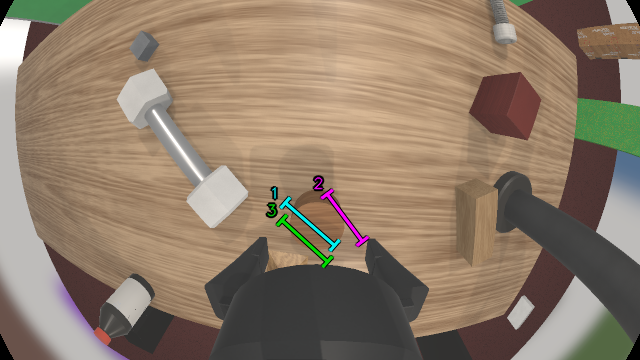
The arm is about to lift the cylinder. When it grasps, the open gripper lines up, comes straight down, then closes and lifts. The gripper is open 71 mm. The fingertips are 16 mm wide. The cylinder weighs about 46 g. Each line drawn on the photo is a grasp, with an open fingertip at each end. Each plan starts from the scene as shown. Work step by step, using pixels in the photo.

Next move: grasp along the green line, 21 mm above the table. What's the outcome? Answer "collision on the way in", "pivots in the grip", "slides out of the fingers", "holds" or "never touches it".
Open fingertips: [281, 220] and [327, 261]
Way in: clear.
The fingers overlap it by 14 mm from their tips.
They meet a corner or a slope.
That's too steep for friction to hold.
Answer: slides out of the fingers

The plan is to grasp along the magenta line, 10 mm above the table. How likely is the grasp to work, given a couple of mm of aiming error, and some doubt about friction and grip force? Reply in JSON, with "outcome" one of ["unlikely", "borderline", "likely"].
Open fingertips: [327, 194] and [362, 241]
Way in: a finger hits the cylinder at [316, 204].
Answer: {"outcome": "unlikely"}
